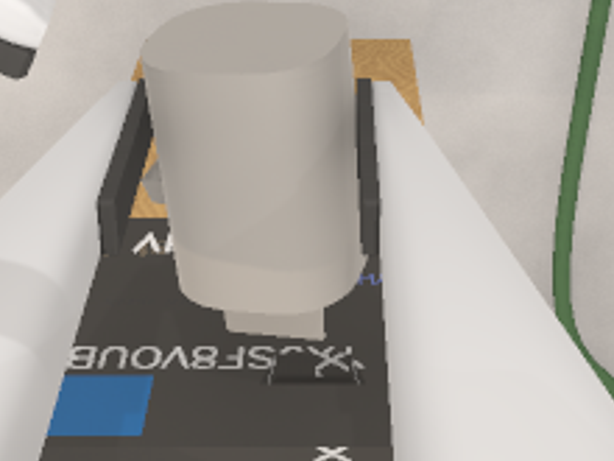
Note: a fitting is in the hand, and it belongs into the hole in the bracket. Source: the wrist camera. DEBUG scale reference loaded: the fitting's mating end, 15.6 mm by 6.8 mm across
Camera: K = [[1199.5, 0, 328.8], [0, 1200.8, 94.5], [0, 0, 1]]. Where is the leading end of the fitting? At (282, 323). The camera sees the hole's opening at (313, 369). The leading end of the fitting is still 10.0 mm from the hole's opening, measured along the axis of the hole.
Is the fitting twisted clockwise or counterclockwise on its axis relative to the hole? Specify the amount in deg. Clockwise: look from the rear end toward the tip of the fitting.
clockwise, 15°
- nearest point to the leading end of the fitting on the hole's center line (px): (312, 317)
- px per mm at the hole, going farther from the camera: 4.0
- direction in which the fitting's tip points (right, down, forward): [0.09, 0.90, 0.42]
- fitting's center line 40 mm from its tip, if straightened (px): (277, 87)
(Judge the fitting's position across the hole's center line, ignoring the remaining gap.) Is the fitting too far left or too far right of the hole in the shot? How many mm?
Left, 4.7 mm
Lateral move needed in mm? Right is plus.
4.7 mm
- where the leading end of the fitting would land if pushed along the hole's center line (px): (283, 375)
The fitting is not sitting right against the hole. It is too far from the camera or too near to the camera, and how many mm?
Too near to the camera, by 1.4 mm.
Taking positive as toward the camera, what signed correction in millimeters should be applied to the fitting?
-1.4 mm
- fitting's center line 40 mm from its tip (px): (251, 88)
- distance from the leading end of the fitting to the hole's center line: 4.9 mm
